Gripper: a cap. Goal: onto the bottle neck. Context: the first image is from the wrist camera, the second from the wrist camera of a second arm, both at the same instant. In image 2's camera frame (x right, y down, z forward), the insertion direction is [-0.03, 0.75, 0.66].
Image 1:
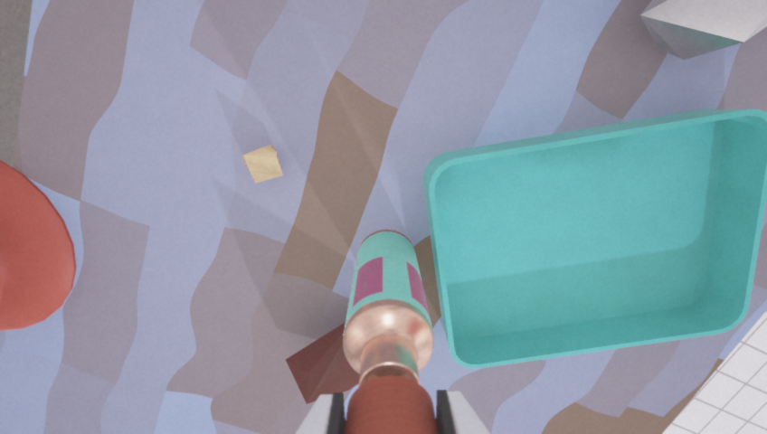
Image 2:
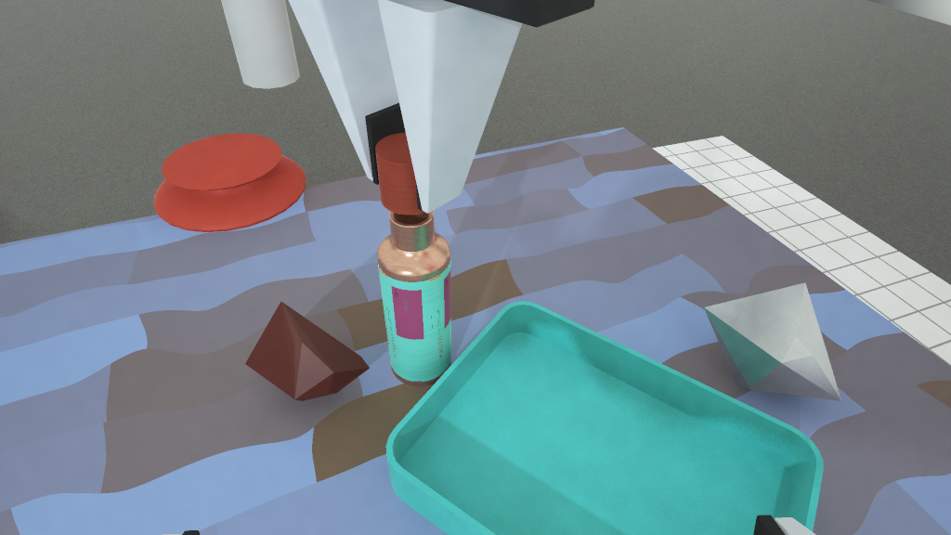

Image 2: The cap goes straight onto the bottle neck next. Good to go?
Yes. It's lined up and straight, so push it straight on.
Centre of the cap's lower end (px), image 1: [390, 410]
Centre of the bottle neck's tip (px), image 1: [389, 389]
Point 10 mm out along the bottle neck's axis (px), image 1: [390, 419]
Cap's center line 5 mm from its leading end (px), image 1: [390, 426]
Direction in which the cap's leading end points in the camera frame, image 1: [-0.01, -0.30, 0.95]
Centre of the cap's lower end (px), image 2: [410, 198]
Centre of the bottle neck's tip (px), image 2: [411, 213]
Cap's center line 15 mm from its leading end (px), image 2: [408, 164]
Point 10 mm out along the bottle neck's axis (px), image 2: [410, 192]
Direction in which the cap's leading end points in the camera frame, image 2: [-0.03, 0.75, 0.66]
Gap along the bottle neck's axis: 7 mm
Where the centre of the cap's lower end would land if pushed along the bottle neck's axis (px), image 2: [411, 213]
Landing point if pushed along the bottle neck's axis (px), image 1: [390, 389]
